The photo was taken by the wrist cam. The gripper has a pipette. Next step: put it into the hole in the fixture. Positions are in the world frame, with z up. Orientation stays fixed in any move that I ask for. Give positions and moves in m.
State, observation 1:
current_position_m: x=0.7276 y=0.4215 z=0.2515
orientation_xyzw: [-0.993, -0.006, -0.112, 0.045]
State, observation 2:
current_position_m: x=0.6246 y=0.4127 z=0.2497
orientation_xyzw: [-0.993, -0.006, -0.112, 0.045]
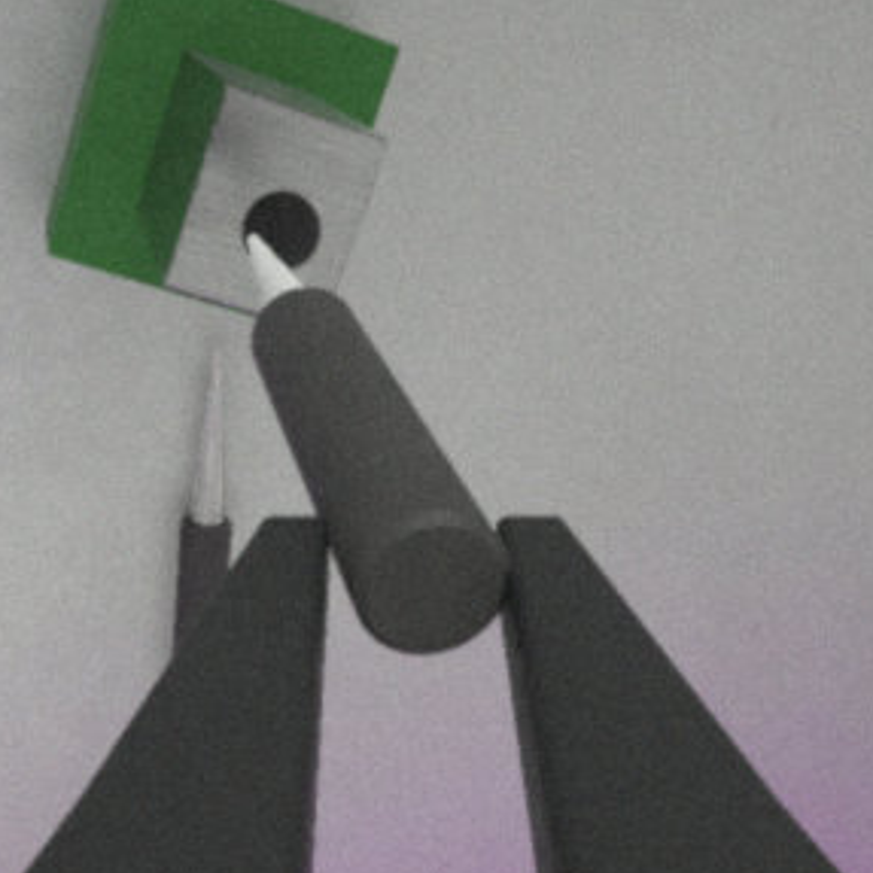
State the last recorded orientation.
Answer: [-0.993, -0.006, -0.112, 0.045]
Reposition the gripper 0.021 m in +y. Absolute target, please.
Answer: x=0.6246 y=0.4337 z=0.2497
